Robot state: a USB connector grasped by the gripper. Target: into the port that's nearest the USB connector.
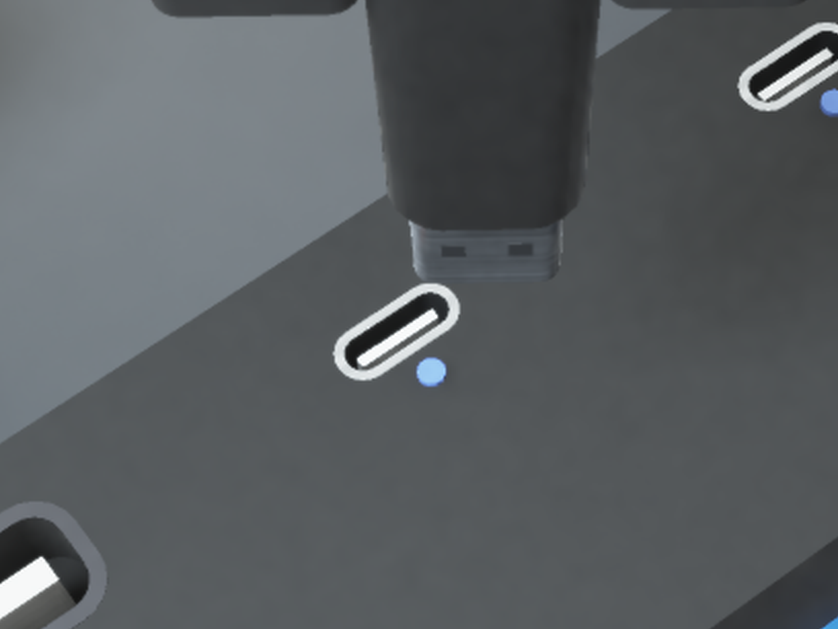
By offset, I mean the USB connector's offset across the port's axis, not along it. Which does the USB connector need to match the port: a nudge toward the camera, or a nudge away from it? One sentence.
It needs a nudge away from the camera.

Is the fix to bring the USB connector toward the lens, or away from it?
Away from the lens, 9.0 mm.

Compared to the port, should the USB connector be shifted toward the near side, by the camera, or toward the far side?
Toward the far side, 9.0 mm.

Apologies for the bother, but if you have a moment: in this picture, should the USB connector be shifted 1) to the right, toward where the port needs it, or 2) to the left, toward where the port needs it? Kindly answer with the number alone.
2

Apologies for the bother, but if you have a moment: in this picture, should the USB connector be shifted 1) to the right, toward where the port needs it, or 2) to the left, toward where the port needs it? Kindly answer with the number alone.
2

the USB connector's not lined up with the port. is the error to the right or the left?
to the right

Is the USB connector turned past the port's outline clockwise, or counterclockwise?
clockwise

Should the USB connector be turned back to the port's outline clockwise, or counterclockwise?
counterclockwise
